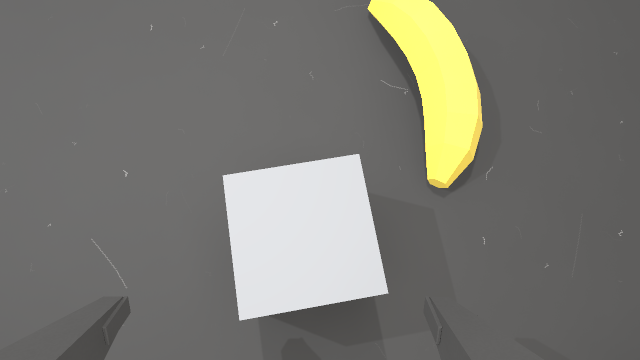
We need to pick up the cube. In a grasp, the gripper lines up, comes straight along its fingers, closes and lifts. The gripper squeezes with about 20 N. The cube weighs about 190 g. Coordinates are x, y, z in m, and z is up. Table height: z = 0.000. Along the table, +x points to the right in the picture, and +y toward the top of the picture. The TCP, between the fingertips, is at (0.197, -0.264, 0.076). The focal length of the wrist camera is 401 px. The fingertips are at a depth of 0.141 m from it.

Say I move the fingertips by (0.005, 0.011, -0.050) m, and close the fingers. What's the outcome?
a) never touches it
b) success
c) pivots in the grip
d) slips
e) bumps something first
b

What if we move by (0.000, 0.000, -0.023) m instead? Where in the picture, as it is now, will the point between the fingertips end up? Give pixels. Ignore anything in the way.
(282, 302)

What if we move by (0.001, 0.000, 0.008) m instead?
(279, 305)

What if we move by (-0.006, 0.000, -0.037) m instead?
(270, 301)

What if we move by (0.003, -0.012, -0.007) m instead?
(286, 339)

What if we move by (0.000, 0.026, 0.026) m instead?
(273, 218)

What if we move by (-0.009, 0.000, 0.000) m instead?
(251, 303)

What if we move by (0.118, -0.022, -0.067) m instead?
(521, 344)

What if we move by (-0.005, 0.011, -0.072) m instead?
(279, 277)
